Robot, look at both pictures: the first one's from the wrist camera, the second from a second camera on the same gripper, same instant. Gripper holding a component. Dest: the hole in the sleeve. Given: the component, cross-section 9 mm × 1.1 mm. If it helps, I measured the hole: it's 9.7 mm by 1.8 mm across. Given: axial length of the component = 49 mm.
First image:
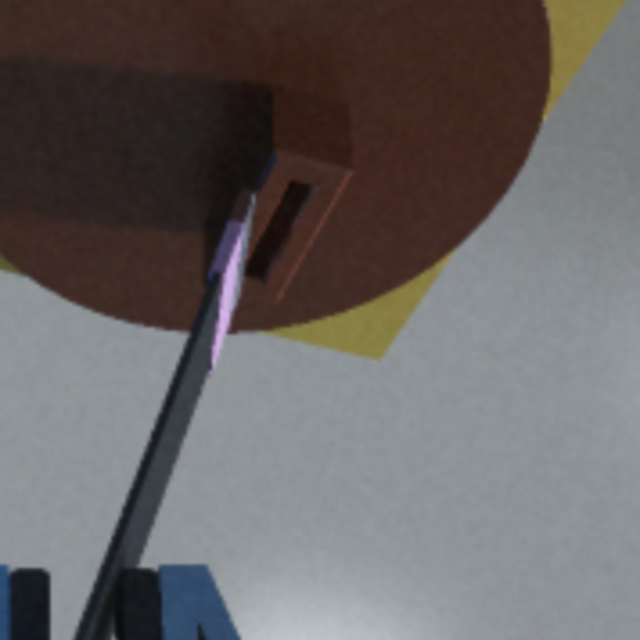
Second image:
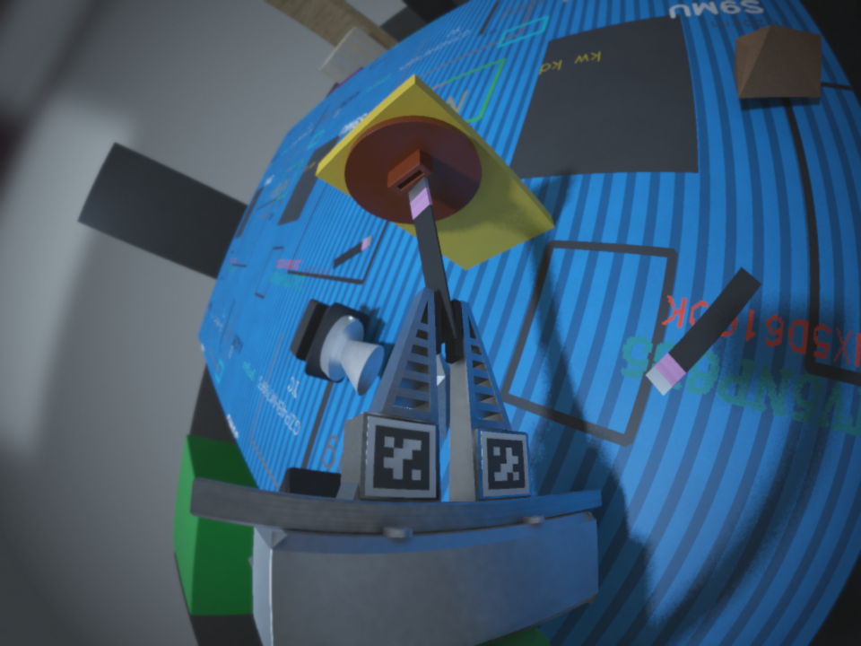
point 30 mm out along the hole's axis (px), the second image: [409, 257]
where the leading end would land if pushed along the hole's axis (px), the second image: [417, 183]
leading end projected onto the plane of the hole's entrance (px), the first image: [240, 234]
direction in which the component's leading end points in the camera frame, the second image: [-0.17, -0.96, 0.21]

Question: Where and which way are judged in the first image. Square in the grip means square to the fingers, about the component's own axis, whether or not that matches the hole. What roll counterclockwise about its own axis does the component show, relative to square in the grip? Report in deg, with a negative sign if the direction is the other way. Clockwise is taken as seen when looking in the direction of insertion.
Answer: -1
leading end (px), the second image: [417, 185]
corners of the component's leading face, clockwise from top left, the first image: [241, 188], [256, 191], [240, 293], [226, 290]
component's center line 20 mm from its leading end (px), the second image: [428, 242]

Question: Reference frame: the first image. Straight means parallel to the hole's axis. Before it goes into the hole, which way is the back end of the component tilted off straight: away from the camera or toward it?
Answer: The back end is tilted 9° toward the camera.

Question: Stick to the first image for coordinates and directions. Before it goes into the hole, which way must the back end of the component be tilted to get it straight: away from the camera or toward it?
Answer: The back end must be tilted 9° away from the camera.
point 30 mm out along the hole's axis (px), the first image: [287, 564]
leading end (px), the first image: [240, 242]
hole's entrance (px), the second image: [409, 180]
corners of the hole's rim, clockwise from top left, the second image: [396, 187], [419, 170], [423, 173], [400, 190]
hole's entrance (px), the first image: [275, 234]
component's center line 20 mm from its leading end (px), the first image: [176, 416]

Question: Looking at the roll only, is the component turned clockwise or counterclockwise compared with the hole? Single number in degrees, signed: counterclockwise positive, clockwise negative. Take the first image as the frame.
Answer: 15

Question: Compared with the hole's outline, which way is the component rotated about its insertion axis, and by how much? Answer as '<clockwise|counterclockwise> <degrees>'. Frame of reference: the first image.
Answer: counterclockwise 15
